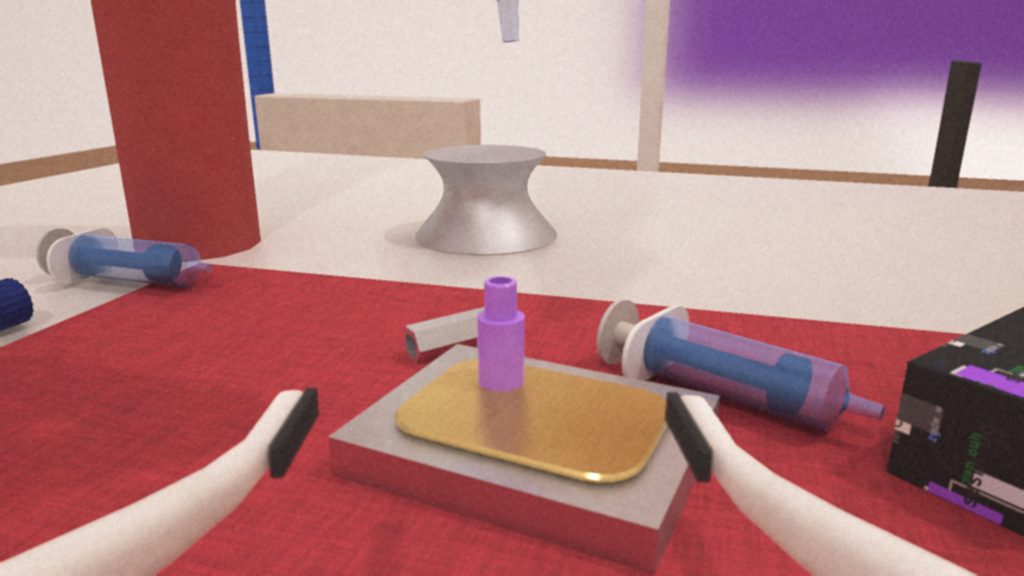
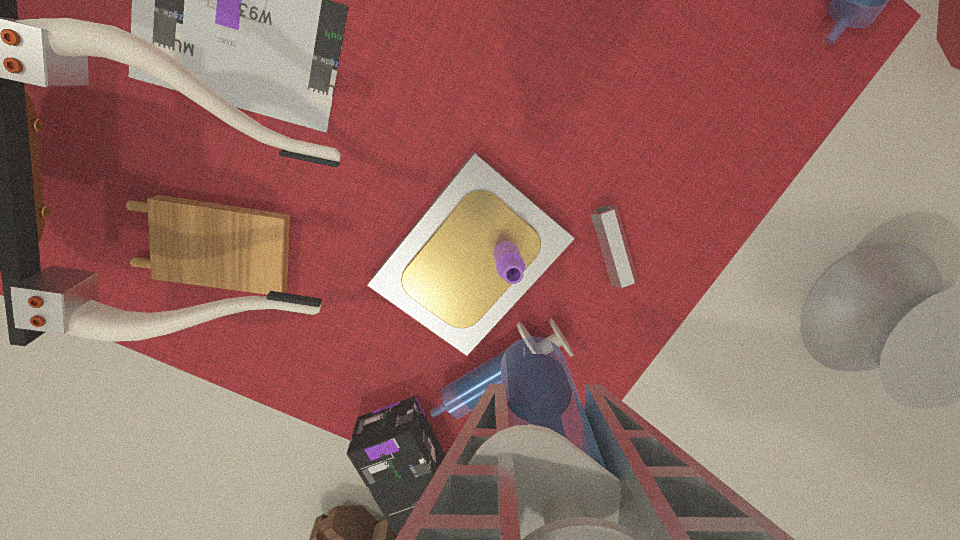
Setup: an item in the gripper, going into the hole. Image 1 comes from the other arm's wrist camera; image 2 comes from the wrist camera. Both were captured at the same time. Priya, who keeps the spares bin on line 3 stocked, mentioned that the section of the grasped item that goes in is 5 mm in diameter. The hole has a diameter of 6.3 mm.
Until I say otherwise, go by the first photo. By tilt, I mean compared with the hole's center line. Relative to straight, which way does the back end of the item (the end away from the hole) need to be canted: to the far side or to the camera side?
Far side
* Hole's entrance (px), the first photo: (500, 280)
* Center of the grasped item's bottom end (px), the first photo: (510, 41)
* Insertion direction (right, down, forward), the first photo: [0.00, 0.95, 0.32]
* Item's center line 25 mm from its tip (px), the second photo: (537, 388)
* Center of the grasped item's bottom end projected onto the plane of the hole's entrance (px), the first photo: (511, 282)
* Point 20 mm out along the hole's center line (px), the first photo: (499, 206)
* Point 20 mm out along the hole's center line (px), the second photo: (519, 292)
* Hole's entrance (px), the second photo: (513, 274)
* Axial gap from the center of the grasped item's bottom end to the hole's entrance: 60.4 mm
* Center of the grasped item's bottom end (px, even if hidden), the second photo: (529, 349)

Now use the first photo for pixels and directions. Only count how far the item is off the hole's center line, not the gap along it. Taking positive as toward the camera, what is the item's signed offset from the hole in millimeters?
+1.6 mm

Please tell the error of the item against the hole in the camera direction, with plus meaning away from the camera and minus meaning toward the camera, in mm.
-1.6 mm
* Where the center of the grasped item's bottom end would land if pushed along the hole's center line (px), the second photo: (508, 280)
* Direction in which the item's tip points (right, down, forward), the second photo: [0.01, -0.24, 0.97]
